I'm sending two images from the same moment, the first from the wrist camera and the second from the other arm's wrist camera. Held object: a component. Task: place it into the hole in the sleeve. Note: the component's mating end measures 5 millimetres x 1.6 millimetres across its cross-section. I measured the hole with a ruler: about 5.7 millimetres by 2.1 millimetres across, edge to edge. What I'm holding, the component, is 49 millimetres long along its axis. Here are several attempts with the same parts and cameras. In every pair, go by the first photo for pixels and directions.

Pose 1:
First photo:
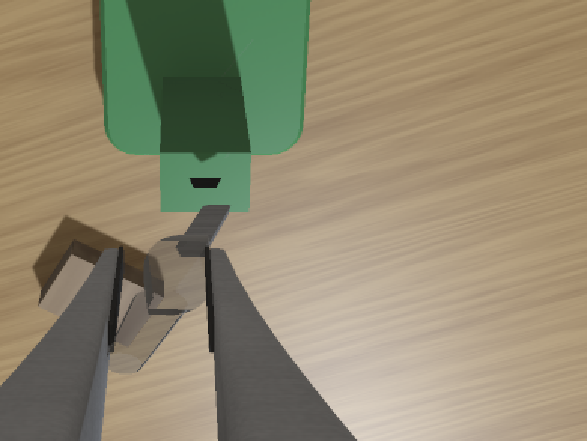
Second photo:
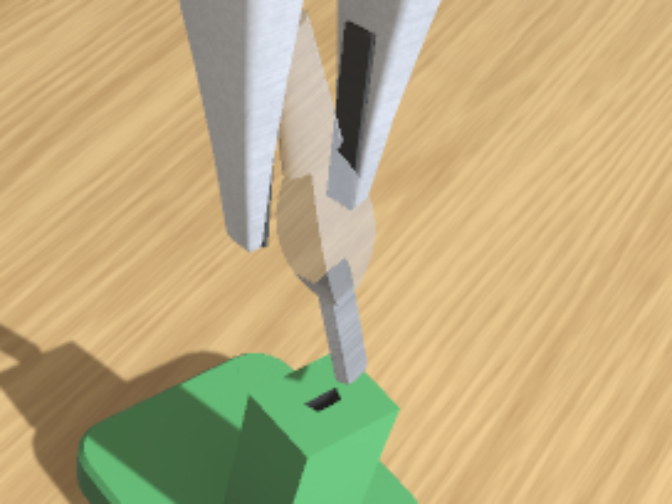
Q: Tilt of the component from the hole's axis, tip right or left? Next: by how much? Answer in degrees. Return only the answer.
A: Right, 14.9°

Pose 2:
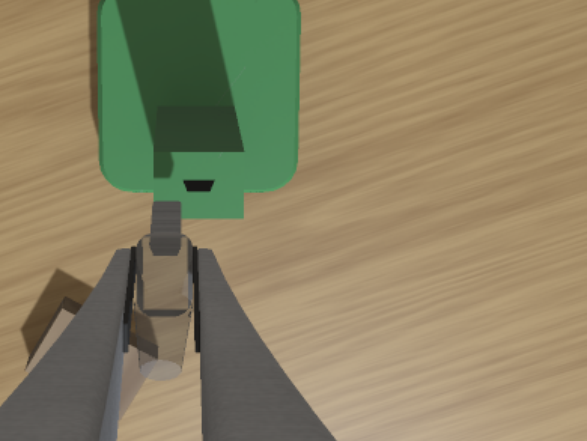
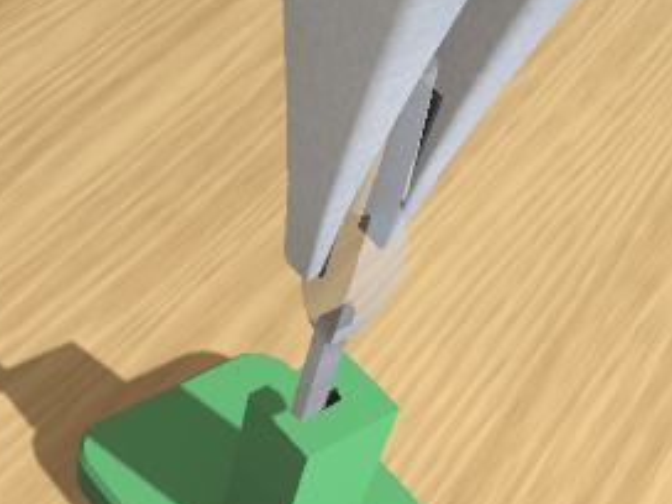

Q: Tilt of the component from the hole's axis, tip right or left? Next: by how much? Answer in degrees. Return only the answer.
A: 0.0°

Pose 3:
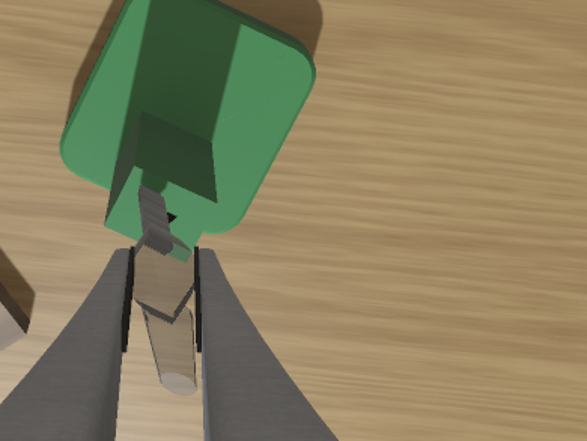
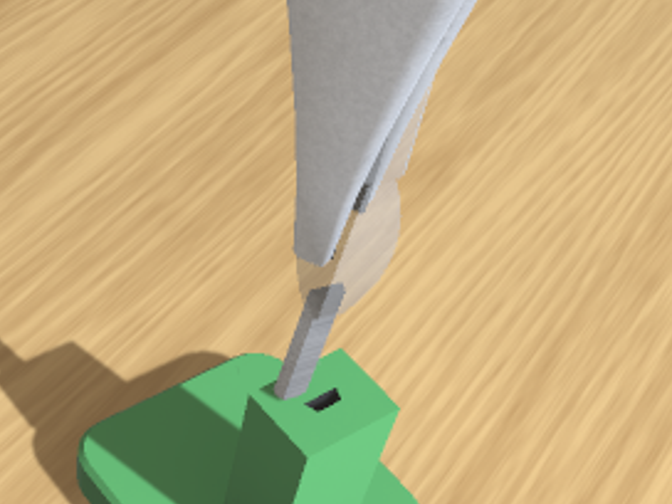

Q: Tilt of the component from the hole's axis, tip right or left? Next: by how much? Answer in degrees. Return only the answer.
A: Left, 6.2°

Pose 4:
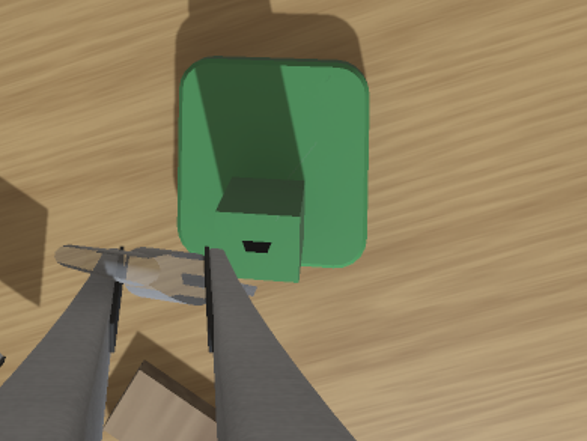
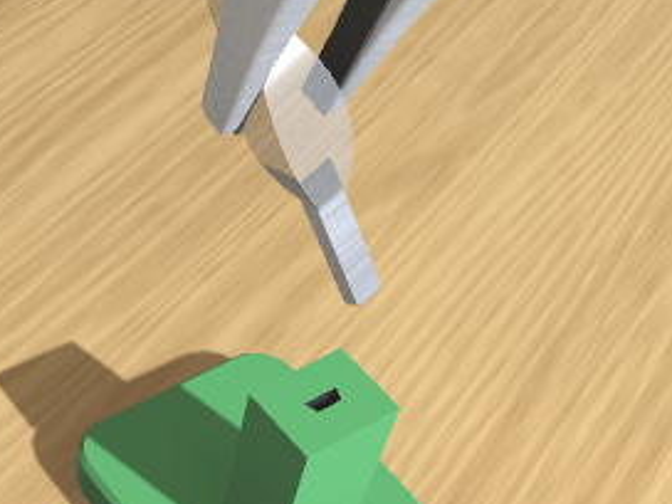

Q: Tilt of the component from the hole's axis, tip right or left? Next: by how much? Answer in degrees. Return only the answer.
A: Right, 25.9°

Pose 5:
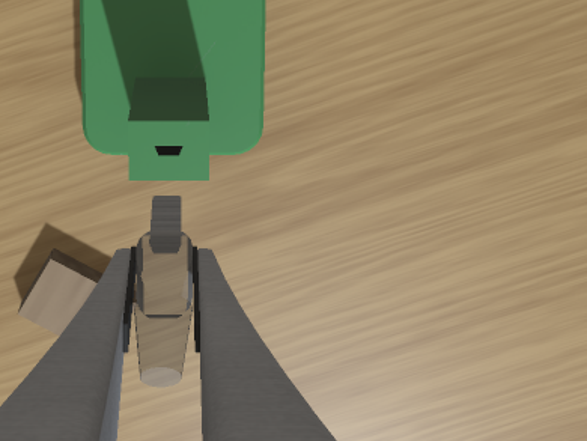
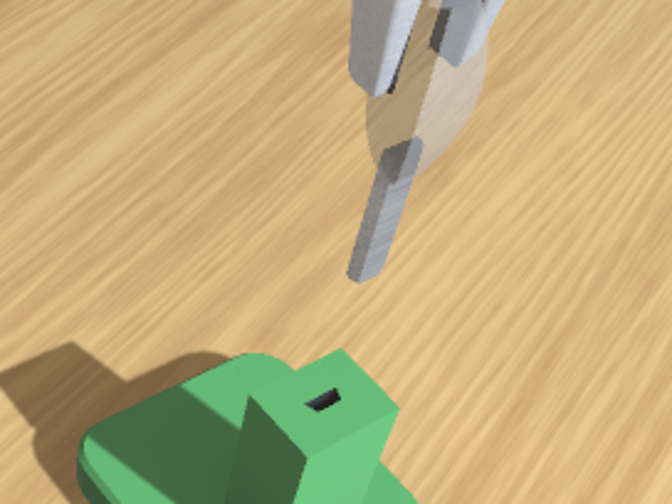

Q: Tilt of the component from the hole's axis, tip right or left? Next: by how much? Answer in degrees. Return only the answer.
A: 0.0°

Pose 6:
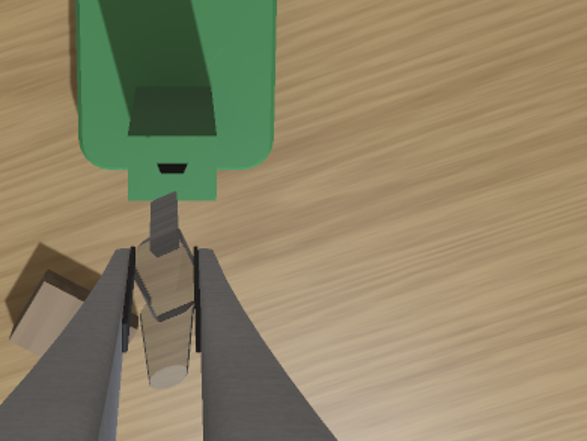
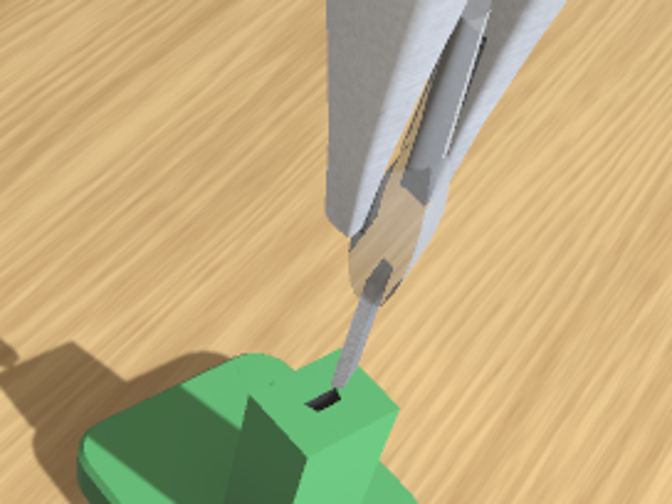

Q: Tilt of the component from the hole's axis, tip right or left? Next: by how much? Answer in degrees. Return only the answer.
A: Left, 1.4°
